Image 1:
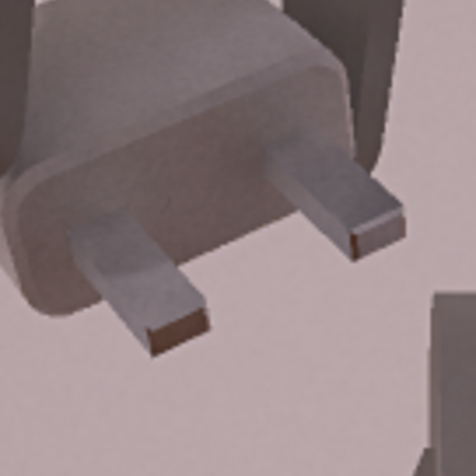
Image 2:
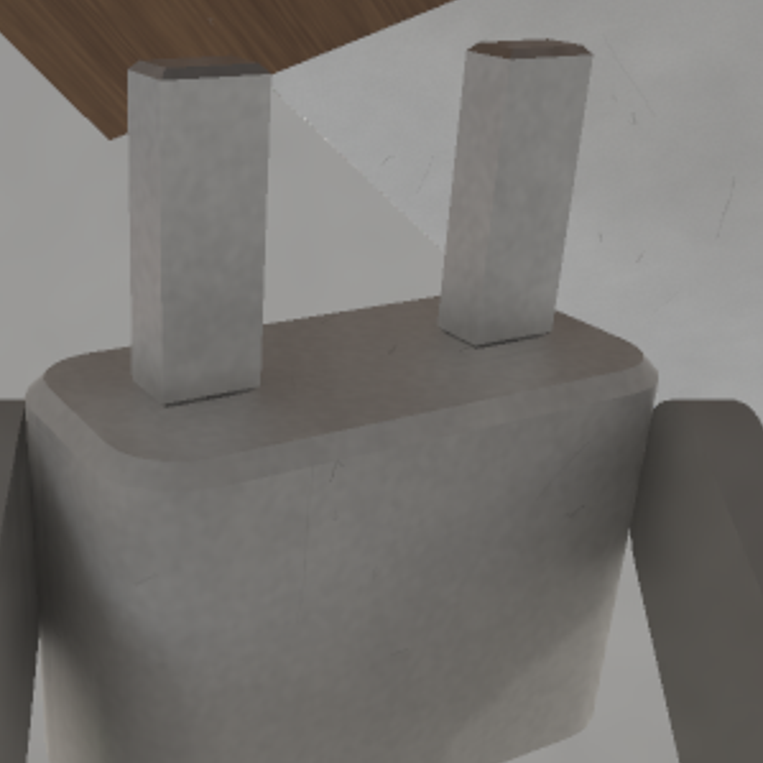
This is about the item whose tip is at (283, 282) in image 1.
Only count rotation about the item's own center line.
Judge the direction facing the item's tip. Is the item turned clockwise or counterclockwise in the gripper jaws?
counterclockwise

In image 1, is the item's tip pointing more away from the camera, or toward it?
toward
